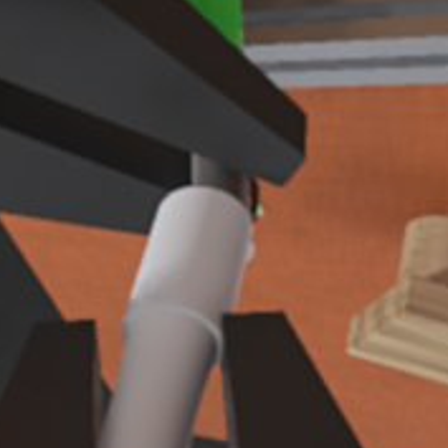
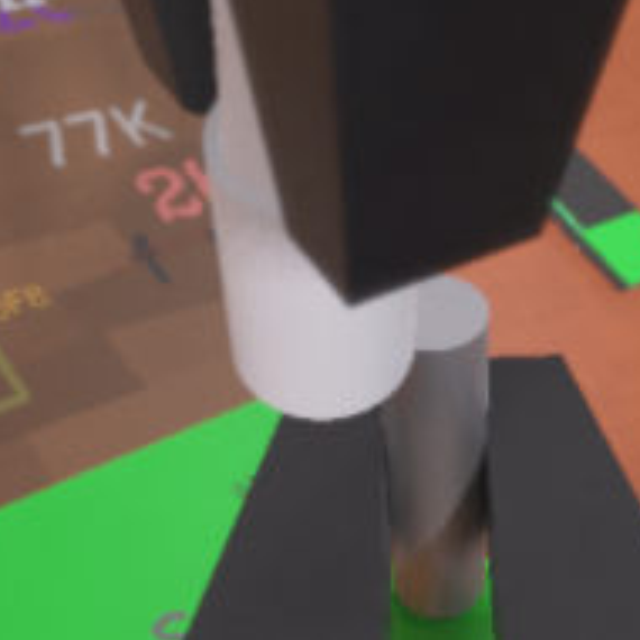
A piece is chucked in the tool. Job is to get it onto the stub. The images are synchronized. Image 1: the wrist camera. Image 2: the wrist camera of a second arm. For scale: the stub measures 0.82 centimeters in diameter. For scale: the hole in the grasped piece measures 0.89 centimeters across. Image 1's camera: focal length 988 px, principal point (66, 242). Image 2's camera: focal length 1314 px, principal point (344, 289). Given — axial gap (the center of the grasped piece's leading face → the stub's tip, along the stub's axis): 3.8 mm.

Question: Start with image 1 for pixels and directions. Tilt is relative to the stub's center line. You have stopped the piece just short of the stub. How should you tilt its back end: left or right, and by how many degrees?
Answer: Right, 12°

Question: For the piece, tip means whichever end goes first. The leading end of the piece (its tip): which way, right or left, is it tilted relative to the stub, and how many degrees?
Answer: Right, 12°

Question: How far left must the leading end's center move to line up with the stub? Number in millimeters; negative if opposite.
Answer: -2

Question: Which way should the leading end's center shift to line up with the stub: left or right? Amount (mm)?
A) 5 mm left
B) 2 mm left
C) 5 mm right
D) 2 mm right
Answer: D

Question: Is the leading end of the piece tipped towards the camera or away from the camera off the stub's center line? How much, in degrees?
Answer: 3° away

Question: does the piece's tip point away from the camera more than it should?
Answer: yes

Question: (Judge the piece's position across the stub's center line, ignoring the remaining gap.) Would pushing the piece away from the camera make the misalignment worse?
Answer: No
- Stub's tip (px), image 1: (223, 250)
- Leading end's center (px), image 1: (205, 221)
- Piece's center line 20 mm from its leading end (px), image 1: (173, 338)
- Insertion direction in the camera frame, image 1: [0.07, -0.73, 0.67]
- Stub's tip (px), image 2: (432, 311)
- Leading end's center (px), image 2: (323, 343)
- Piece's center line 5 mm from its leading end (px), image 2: (321, 299)
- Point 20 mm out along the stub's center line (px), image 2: (426, 78)
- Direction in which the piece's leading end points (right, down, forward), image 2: [0.01, 0.60, 0.80]
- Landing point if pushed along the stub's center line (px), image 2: (327, 382)
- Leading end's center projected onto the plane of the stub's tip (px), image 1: (204, 200)
